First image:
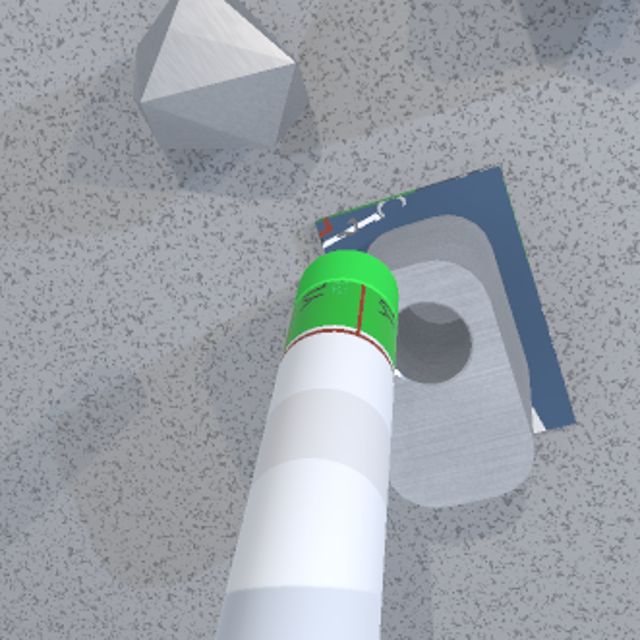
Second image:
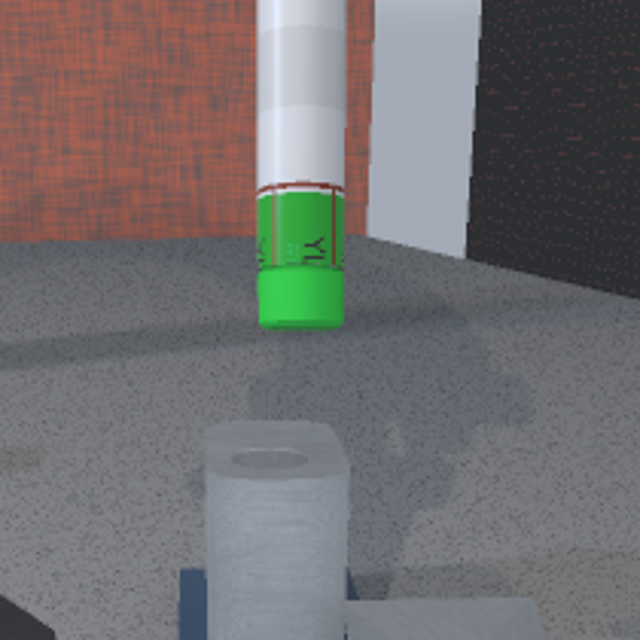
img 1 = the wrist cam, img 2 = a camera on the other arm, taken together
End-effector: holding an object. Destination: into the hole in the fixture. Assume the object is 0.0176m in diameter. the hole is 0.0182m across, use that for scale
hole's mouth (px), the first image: (427, 344)
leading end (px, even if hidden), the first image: (348, 292)
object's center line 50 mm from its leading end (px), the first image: (321, 477)
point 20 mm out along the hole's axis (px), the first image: (420, 379)
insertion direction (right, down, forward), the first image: [0.19, -0.30, 0.94]
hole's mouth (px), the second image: (270, 458)
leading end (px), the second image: (300, 328)
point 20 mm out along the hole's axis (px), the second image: (271, 373)
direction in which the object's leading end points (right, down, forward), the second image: [0.00, 0.99, 0.12]
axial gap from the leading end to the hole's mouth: 34.3 mm
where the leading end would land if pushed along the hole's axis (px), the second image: (298, 487)
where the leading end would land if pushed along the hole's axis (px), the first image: (372, 245)
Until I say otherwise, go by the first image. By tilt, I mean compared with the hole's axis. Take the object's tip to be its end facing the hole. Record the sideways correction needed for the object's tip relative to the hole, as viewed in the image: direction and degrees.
Right, 7.5°
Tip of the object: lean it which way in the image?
Right
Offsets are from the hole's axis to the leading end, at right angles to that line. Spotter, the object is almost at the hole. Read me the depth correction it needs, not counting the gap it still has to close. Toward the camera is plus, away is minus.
-16.8 mm
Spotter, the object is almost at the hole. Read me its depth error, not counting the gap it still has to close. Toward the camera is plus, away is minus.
+16.8 mm
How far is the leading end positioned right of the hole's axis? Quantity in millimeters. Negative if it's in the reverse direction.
-17.5
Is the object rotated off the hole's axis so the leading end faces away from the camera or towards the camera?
towards
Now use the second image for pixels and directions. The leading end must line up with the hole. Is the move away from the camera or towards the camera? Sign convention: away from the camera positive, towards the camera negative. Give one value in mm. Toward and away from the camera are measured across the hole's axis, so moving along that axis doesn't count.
23.4
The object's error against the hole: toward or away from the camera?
Toward
